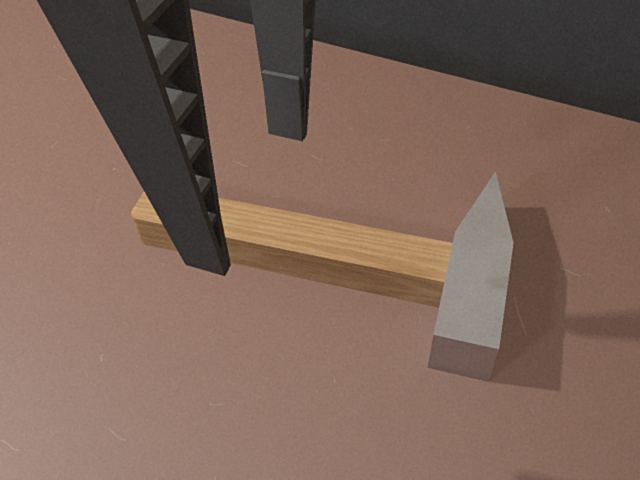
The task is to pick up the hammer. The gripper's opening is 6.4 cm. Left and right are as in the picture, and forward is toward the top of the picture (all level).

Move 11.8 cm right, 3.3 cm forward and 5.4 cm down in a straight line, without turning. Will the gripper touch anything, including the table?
No
